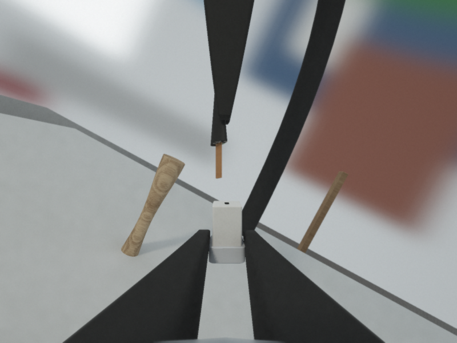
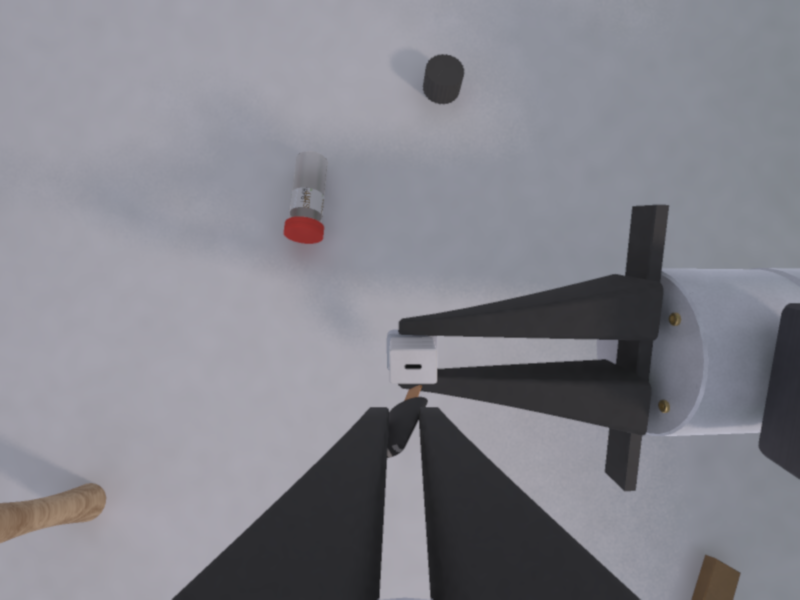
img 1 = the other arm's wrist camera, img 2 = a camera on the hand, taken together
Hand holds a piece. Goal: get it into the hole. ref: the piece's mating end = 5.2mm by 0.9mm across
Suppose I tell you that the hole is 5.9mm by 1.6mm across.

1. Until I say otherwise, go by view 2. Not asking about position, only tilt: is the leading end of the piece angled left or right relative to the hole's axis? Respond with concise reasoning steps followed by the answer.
Leading end at (414, 388)
30 mm back along its center line: (400, 429)
If it were straight, that would be at (417, 429)
The difference has a component of 17.7 px left
At about 3.77 px/mm, that's 17.7 / 3.77 = 4.7 mm
Its back end leans asin(4.7 / 30) = 9° that way, so its leading end points right
Answer: Right
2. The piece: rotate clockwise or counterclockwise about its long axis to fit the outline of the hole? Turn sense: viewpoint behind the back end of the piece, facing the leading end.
Clockwise
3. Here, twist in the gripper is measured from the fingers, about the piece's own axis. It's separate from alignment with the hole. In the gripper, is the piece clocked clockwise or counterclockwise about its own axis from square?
Counterclockwise
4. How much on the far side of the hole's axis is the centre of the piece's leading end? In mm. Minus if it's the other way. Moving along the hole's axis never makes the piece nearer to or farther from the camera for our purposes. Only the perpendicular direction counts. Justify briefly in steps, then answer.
View 2: leading end at (414, 388), hole at (413, 366)
View 1: leading end at (218, 178), hole at (226, 203)
Let g be the gap along the axis, d the offset away from view 2's camera, and s the offset to the right in view 2
s ≈ 0.1 mm
In view 2 it looks 7.1 mm out along the axis: 0.31 g + 0.95 d = 7.1
In view 1 it looks 11.3 mm out along the axis: 0.99 g - 0.01 d - 0.15 s = 11.3
Solving: g = 11.5 mm, d = 3.7 mm
Answer: +3.7
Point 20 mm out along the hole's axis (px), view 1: (227, 159)
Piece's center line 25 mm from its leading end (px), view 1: (218, 124)
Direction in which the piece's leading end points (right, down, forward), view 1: [0.01, 0.99, -0.13]
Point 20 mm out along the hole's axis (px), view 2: (414, 386)
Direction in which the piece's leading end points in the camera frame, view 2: [0.16, -0.18, 0.97]
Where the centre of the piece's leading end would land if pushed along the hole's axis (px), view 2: (414, 376)
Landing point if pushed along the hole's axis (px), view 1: (218, 203)
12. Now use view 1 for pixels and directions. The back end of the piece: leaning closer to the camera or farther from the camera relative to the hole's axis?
Farther
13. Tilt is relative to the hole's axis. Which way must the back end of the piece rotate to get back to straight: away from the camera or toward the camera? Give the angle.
Toward the camera, 9°
